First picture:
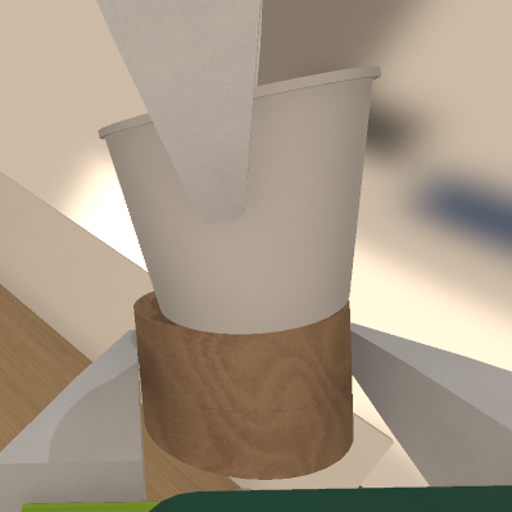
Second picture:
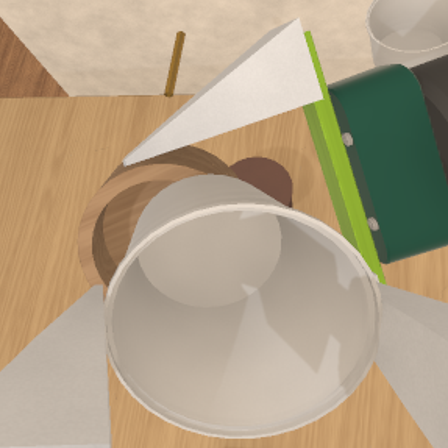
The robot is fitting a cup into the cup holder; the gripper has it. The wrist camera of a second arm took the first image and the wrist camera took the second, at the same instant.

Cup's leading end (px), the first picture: x=246, y=293
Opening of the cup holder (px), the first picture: x=232, y=298
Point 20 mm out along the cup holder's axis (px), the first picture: x=229, y=241
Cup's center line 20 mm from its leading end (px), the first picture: x=239, y=230
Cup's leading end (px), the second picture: x=207, y=244
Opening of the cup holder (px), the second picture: x=163, y=251
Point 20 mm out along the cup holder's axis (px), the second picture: x=158, y=272
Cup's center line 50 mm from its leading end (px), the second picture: x=233, y=319
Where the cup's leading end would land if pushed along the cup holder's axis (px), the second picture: x=207, y=238
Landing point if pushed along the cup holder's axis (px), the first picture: x=247, y=311
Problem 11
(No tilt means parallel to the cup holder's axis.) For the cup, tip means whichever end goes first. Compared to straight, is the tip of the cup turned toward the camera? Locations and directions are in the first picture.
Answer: No
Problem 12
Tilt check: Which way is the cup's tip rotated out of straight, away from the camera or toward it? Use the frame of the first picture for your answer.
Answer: The tip is rotated 8° away from the camera.
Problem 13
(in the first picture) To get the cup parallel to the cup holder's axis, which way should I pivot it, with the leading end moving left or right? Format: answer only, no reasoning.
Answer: Left
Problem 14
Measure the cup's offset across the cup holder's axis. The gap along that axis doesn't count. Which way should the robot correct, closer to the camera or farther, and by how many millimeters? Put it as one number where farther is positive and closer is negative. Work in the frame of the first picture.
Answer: +16.8 mm
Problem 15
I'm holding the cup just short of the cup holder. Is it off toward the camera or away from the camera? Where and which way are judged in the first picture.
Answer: It's off toward the camera.
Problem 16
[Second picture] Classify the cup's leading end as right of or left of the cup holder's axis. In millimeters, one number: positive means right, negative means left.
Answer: +15.5
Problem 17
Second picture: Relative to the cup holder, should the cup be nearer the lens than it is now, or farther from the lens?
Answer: Farther
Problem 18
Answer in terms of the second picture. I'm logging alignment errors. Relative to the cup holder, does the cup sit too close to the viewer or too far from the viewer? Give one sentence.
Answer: It sits too close to the viewer.
